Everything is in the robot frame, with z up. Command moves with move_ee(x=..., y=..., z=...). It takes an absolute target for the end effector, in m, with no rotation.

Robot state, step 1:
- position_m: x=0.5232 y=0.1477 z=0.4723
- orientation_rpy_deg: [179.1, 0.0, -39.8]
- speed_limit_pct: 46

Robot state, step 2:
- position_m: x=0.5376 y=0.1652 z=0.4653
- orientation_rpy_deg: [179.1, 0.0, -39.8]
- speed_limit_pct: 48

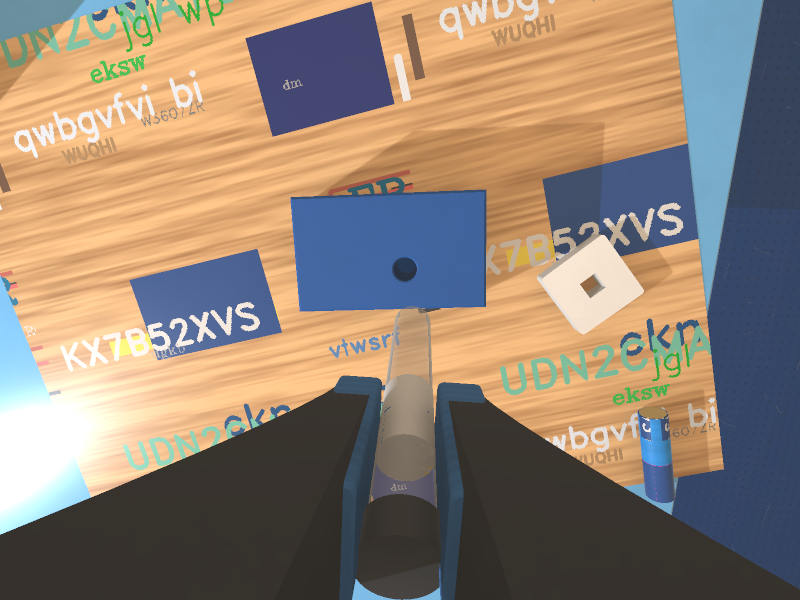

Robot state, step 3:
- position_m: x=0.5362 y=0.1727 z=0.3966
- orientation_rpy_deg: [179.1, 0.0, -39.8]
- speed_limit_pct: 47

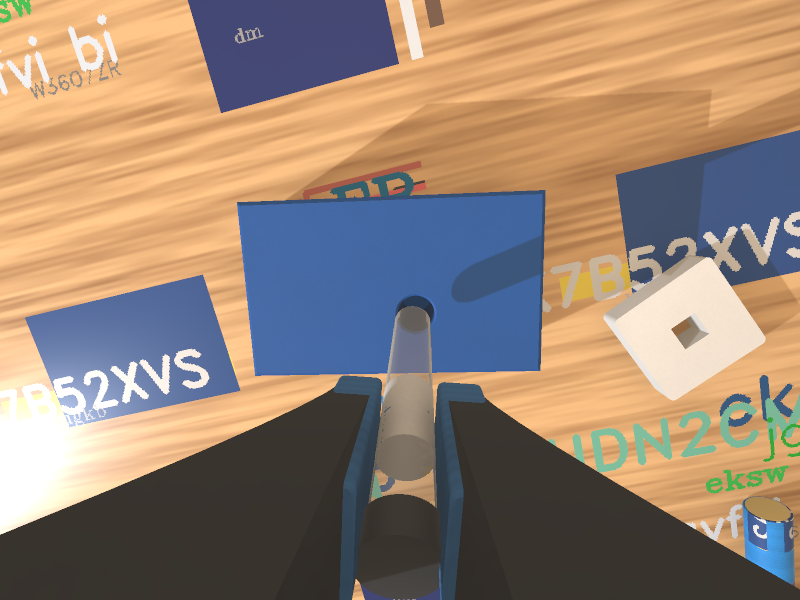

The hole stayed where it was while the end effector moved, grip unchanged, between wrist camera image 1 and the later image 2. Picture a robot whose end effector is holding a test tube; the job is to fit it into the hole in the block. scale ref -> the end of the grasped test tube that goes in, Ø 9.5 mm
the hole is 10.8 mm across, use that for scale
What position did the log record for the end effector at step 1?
x=0.5232 y=0.1477 z=0.4723
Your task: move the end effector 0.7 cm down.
move_ee(x=0.5362, y=0.1727, z=0.3896)
